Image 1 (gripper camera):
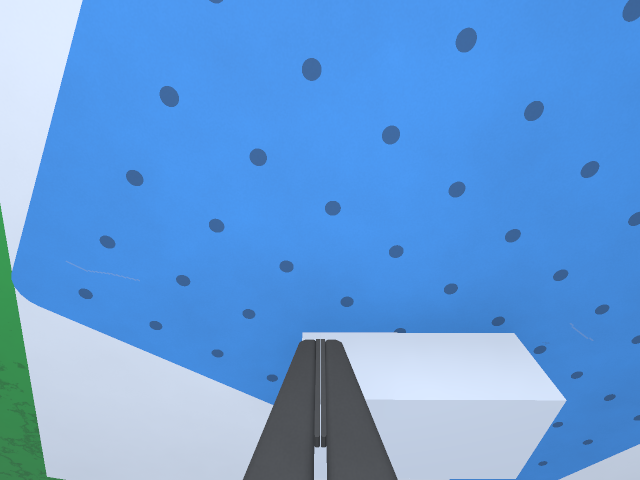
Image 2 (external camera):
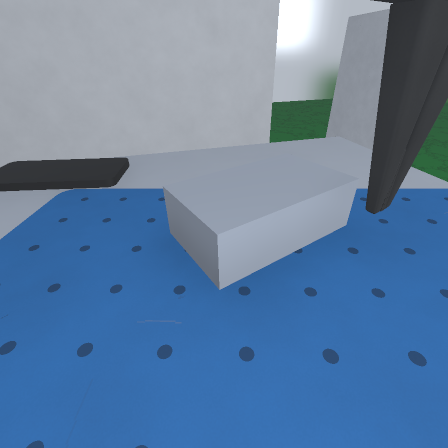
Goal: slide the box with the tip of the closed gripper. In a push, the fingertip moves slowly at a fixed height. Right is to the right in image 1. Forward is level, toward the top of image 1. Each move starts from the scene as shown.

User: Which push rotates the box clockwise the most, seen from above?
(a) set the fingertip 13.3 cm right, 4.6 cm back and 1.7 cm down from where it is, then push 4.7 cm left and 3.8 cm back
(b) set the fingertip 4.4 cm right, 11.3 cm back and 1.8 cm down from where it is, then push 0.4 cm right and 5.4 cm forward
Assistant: (a)

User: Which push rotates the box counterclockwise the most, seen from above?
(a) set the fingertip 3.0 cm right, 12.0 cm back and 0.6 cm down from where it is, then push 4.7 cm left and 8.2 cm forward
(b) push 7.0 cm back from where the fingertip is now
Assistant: (b)

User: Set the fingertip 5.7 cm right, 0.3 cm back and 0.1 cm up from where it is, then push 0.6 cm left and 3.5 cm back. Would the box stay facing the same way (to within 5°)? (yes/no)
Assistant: yes

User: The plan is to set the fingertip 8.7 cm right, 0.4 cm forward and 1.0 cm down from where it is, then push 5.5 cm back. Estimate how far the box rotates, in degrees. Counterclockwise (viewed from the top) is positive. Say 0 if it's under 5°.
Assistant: -22

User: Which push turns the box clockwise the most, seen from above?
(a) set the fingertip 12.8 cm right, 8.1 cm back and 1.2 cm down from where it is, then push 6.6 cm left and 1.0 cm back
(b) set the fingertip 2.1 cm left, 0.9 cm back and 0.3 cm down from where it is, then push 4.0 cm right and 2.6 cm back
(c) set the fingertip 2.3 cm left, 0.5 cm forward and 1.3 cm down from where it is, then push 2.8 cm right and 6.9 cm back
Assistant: (a)

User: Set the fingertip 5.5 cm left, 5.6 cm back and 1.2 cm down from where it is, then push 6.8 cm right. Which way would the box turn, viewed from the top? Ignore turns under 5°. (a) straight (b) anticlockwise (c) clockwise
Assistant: a

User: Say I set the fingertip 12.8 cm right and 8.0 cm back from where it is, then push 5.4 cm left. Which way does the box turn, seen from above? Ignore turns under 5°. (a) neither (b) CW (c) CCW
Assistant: b

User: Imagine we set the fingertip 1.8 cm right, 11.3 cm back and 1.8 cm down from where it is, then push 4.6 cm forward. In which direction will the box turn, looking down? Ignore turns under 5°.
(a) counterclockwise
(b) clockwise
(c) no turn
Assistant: b

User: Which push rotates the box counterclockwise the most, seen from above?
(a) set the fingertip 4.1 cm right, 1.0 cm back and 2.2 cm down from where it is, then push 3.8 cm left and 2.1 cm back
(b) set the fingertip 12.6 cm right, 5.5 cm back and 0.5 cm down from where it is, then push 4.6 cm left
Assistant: (a)

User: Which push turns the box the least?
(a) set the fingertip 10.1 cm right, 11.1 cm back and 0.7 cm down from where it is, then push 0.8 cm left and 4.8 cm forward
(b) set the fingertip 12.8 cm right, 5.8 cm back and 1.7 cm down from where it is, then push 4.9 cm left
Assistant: (b)

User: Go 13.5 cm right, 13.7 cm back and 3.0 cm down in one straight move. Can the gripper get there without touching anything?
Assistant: No

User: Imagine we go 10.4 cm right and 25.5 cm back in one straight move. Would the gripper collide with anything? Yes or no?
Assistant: Yes
